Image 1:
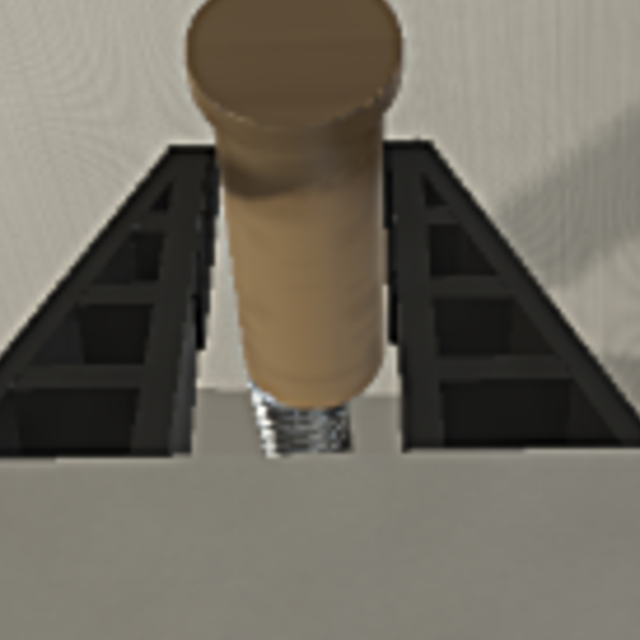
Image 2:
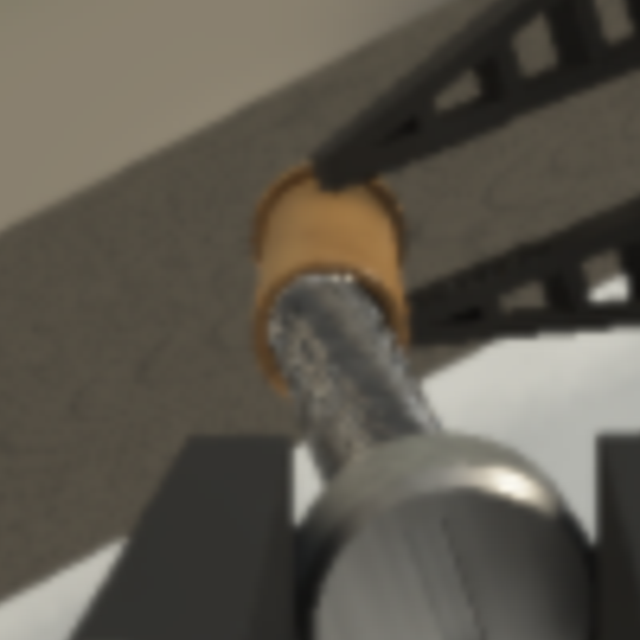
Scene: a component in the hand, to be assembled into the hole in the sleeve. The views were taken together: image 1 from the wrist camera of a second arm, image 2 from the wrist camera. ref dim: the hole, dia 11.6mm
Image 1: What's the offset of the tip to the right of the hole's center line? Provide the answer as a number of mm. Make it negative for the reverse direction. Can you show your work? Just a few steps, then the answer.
Tip at (294, 366), hole at (314, 349)
Gap along the axis ≈ 3.4 mm
Pushed straight in, it lands at (292, 349)
Its miss has a component of 21.4 px to the left
Scale that way ≈ 9.87 px/mm
Offset = 21.4 / 9.87 = 2.2 mm
Final answer: -2.2
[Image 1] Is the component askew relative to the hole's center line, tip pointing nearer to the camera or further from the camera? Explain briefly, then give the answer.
Tip at (294, 366)
10 mm back along its center line: (304, 422)
If it were straight, that would be at (298, 414)
The difference has a component of 9.1 px nearer to the camera
At about 8.11 px/mm, that's 9.1 / 8.11 = 1.1 mm
Its tail end leans asin(1.1 / 10) = 6° that way, so its tip points further from the camera
Final answer: Further
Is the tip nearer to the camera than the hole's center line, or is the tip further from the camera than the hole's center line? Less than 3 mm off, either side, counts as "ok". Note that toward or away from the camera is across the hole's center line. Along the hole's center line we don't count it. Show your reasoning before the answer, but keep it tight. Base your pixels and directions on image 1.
Image 1: tip at (294, 366), hole at (314, 349)
Image 2: tip at (322, 324), hole at (330, 336)
Let g be the gap along the axis, d the offset away from image 1's camera, and s the offset to the right in image 1
s ≈ -2.2 mm
In image 1 it looks 1.6 mm out along the axis: 0.53 g - 0.85 d - 0.01 s = 1.6
In image 2 it looks -0.7 mm across the axis (right is positive): -0.97 d + 0.25 s = -0.7
Solving: g = 3.2 mm, d = 0.2 mm
Final answer: ok
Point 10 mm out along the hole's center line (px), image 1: (317, 398)
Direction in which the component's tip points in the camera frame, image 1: [-0.09, -0.64, -0.77]
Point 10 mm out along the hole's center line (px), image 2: (330, 365)
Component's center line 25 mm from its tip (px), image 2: (360, 408)
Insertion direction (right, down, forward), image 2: [-0.07, -0.29, 0.95]
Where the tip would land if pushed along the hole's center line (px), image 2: (322, 315)
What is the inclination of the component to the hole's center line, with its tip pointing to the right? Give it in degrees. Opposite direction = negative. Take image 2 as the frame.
-7
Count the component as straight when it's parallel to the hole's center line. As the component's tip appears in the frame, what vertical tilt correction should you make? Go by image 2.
Tip tilted down
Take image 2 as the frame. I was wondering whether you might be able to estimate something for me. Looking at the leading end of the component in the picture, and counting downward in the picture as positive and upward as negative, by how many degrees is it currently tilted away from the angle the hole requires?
-2°
